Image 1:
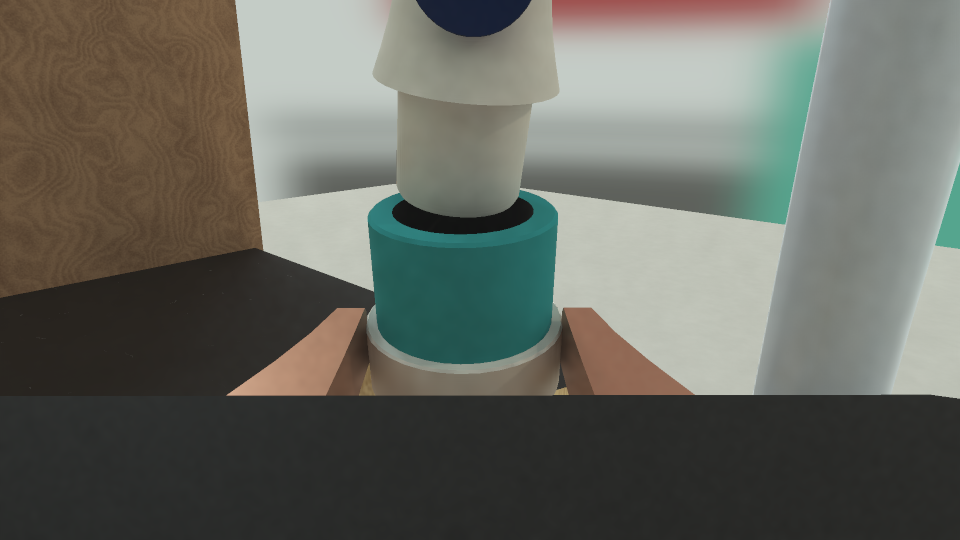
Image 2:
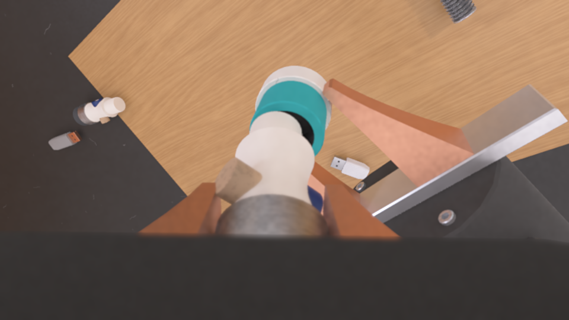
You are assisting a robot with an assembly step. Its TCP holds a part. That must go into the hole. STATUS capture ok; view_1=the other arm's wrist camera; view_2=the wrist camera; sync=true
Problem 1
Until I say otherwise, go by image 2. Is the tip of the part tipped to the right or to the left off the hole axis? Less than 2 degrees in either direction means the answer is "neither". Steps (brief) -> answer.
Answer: Tip at (275, 133)
30 mm back along its center line: (273, 204)
If it were straight, that would be at (252, 202)
The difference has a component of 20.0 px to the right
At about 4.4 px/mm, that's 20.0 / 4.4 = 4.5 mm
Its back end leans asin(4.5 / 30) = 9° that way, so its tip points to the left
Final answer: Left

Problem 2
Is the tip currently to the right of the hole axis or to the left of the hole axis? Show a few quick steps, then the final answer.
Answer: Tip at (275, 133), hole at (286, 136)
Gap along the axis ≈ 1.3 mm
Pushed straight in, it lands at (276, 130)
Its miss has a component of 10.6 px to the left
Scale that way ≈ 3.29 px/mm
Offset = 10.6 / 3.29 = 3.2 mm
Final answer: Left

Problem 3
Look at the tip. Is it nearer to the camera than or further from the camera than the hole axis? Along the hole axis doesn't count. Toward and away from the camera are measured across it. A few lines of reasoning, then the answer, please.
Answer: Image 2: tip at (275, 133), hole at (286, 136)
Image 1: tip at (457, 191), hole at (463, 209)
Let g be the gap along the axis, d the offset away from image 2's camera, and s the offset to the right in image 2
s ≈ -3.2 mm
In image 2 it looks 0.0 mm out along the axis: 0.55 g + 0.83 d + 0.02 s = 0.0
In image 1 it looks 2.2 mm out along the axis: 0.95 g - 0.13 d - 0.29 s = 2.2
Solving: g = 1.2 mm, d = -0.7 mm
Final answer: Nearer
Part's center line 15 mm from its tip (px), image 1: (467, 67)
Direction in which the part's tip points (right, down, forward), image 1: [-0.09, 0.84, 0.53]
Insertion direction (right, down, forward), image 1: [0.01, 0.90, 0.43]
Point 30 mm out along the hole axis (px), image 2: (266, 205)
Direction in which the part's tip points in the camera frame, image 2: [0.01, -0.61, 0.79]
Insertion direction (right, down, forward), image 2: [0.16, -0.60, 0.78]
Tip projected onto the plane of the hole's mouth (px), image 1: (457, 201)

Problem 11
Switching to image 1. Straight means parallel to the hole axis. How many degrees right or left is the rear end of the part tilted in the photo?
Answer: 5° right.

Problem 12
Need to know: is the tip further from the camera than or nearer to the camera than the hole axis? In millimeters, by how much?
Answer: 3.3 mm further

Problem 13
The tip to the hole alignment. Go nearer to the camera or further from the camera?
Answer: Nearer
